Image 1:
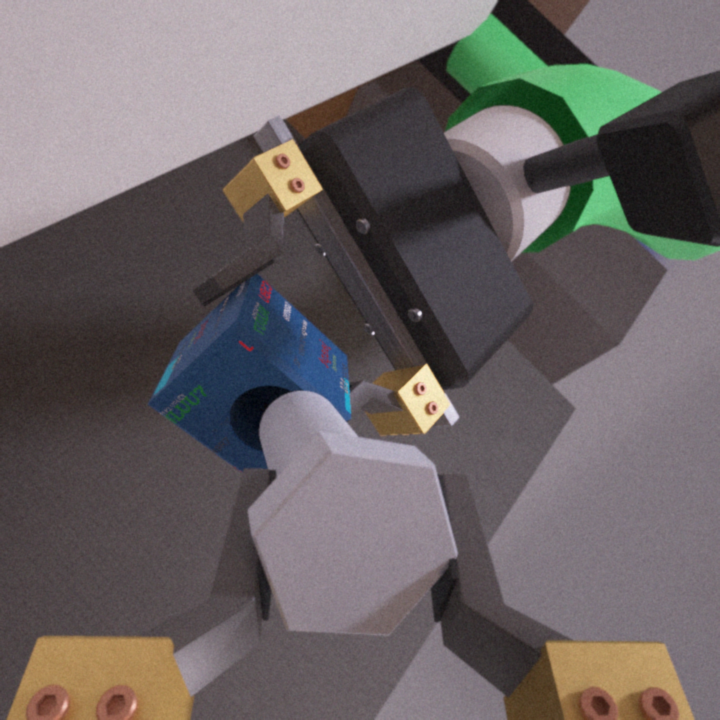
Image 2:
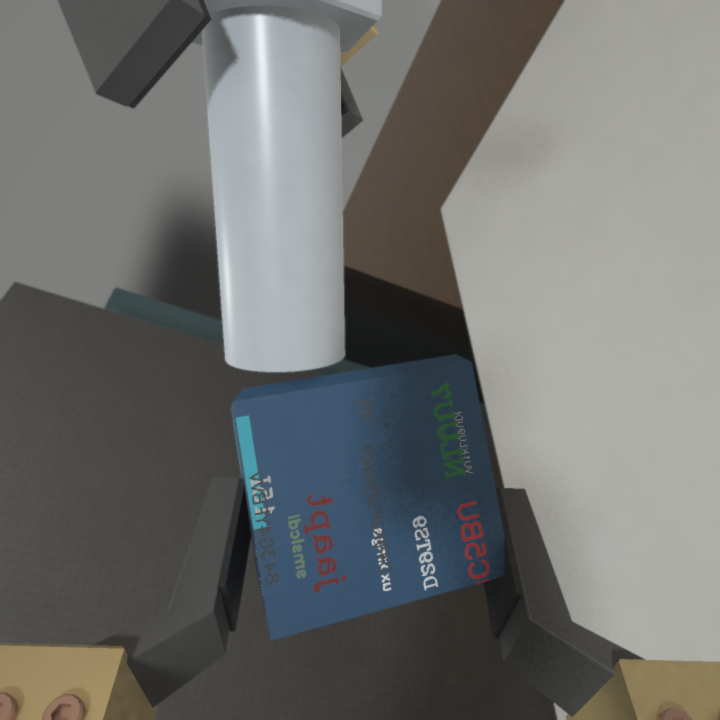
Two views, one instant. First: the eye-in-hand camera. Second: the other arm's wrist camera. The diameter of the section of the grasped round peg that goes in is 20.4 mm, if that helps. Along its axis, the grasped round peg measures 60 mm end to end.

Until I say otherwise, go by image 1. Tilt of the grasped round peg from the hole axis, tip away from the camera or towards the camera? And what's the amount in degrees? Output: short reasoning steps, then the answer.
Tip at (300, 430)
50 mm back along its center line: (346, 519)
If it were straight, that would be at (288, 598)
The difference has a component of 67.5 px towards the camera
At about 4.2 px/mm, that's 67.5 / 4.2 = 16.1 mm
Its rear end leans asin(16.1 / 50) = 19° that way, so its tip points away from the camera
Answer: Away, 19 degrees
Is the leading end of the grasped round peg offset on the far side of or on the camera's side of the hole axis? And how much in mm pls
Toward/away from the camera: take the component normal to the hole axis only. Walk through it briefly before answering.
Image 1: tip at (300, 430), hole at (270, 420)
Image 2: tip at (285, 355), hole at (314, 380)
Let g be the gap along the axis, d the offset away from image 1's camera, and s the offset to the right in image 1
s ≈ 7.8 mm
In image 1 it looks 1.3 mm out along the axis: 0.57 g + 0.82 d - 0.04 s = 1.3
In image 2 it looks 5.1 mm out along the axis: 1.0 g - 0.03 d + 0.04 s = 5.1
Solving: g = 4.7 mm, d = -1.3 mm
Answer: Camera's side, 1.3 mm
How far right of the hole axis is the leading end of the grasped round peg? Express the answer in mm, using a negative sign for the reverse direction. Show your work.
Tip at (300, 430), hole at (270, 420)
Gap along the axis ≈ 4.8 mm
Pushed straight in, it lands at (301, 419)
Its miss has a component of 30.2 px right
Scale that way ≈ 3.87 px/mm
Offset = 30.2 / 3.87 = 7.8 mm
Answer: +7.8
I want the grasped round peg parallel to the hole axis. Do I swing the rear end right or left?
Left
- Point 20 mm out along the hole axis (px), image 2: (297, 275)
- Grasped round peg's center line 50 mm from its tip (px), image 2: (272, 31)
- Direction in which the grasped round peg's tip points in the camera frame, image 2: [0.01, 0.97, 0.26]
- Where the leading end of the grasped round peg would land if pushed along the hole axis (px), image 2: (290, 383)
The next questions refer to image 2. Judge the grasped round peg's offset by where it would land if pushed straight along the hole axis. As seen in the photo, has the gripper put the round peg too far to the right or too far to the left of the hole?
It has put it too far to the left.
